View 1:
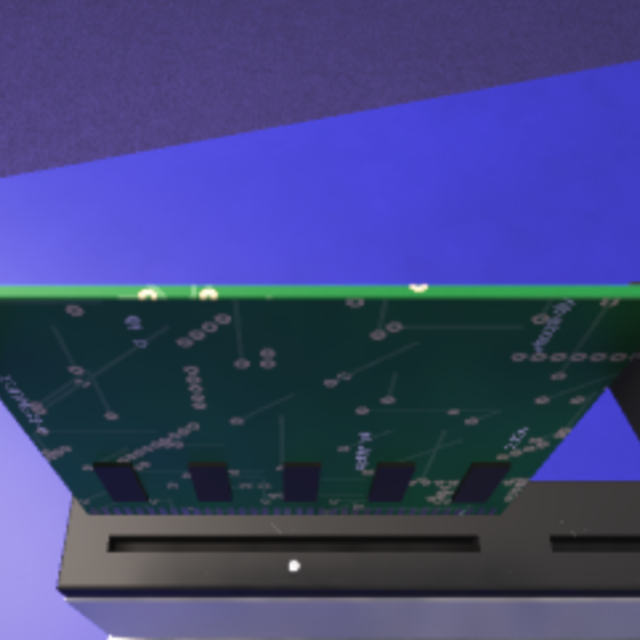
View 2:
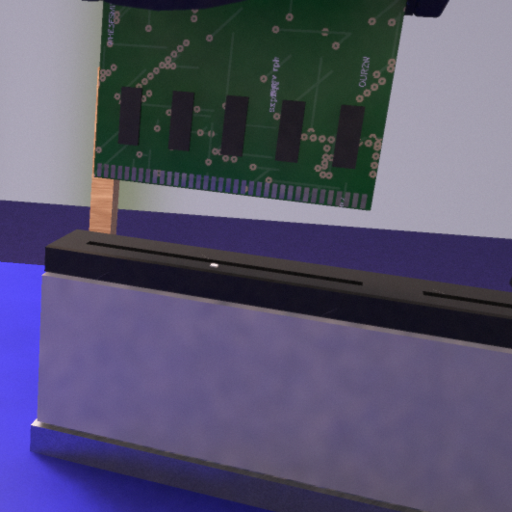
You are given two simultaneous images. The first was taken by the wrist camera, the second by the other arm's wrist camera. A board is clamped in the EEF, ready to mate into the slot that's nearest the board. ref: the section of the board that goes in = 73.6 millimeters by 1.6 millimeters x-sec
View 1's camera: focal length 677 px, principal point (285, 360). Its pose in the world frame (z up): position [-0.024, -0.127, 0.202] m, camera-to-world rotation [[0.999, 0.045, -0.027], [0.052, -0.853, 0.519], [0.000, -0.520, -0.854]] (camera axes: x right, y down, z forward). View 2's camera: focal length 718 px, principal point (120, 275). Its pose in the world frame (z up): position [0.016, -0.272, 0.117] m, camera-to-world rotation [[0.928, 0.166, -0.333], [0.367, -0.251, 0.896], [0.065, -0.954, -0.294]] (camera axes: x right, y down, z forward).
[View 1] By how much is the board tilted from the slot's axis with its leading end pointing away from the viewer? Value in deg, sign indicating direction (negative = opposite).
0.0
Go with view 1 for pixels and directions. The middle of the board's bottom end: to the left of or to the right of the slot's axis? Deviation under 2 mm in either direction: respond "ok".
ok
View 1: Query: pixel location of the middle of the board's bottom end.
(294, 511)
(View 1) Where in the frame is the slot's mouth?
(293, 543)
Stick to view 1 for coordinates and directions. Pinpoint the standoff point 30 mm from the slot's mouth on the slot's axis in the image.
(295, 491)
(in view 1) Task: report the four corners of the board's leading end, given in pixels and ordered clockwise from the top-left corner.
(98, 507), (489, 507), (491, 516), (97, 516)
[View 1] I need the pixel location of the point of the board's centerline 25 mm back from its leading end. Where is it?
(296, 456)
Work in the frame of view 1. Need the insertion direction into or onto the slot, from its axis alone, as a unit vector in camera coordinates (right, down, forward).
[0.00, 0.52, 0.85]
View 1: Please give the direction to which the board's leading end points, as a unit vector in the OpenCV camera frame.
[0.00, 0.52, 0.85]
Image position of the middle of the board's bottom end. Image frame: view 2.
(224, 192)
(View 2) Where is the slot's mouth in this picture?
(217, 262)
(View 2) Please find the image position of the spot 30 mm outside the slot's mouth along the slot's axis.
(229, 150)
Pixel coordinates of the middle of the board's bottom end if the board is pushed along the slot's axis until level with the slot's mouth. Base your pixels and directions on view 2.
(217, 261)
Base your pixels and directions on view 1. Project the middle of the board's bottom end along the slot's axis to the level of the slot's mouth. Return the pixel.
(293, 542)
